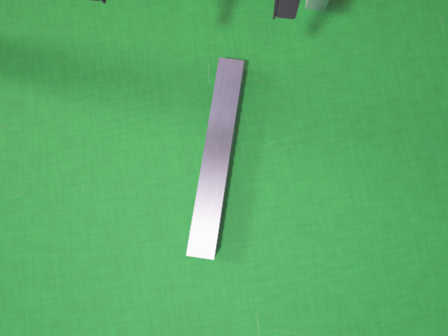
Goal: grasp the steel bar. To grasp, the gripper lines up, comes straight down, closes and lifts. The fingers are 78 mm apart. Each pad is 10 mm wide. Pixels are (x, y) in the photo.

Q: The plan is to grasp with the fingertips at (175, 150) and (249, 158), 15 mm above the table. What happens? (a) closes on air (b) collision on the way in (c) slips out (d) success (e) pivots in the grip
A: d
